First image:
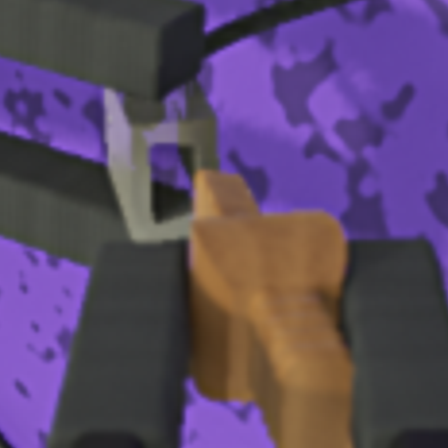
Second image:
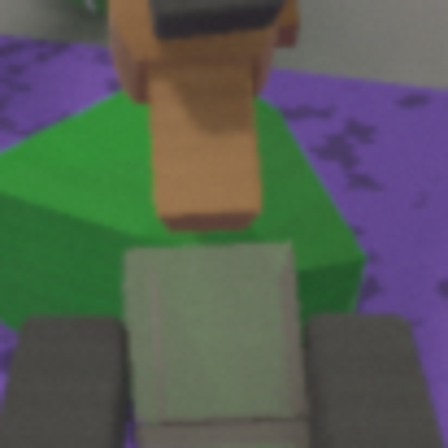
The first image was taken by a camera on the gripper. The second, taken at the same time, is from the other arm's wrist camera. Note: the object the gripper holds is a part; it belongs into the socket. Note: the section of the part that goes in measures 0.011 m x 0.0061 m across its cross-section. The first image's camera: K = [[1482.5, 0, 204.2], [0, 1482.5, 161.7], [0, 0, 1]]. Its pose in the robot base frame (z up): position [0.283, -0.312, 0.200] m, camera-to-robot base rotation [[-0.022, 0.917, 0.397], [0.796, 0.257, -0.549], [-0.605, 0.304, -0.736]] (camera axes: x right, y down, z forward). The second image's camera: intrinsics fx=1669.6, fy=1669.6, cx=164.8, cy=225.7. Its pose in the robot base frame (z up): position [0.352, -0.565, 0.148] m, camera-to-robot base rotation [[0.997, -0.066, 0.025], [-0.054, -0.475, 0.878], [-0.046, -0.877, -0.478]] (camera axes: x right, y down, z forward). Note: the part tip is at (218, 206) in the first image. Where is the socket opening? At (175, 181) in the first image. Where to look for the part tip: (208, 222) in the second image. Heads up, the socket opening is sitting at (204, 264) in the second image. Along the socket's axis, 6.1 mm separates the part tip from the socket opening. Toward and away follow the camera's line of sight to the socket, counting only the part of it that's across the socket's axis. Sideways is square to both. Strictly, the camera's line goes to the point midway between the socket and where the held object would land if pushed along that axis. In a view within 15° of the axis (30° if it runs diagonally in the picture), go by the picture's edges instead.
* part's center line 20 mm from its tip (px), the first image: (254, 283)
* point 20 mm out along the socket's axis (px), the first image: (206, 253)
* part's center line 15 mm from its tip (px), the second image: (199, 92)
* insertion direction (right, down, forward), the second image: [0.06, 0.94, -0.34]
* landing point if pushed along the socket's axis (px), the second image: (213, 277)
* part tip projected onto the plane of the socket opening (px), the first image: (208, 186)

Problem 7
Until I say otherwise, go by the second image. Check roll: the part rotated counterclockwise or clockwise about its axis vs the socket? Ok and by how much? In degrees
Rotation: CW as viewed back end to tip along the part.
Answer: 2.6° clockwise

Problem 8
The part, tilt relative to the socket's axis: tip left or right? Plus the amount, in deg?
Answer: 0.0°

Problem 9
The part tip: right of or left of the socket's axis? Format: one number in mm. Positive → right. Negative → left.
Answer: 0.8

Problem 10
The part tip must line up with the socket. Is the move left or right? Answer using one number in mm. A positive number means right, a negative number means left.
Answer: -0.8

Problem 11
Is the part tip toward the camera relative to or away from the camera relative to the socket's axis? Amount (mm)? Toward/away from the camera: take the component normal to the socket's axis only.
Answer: 4.3 mm away
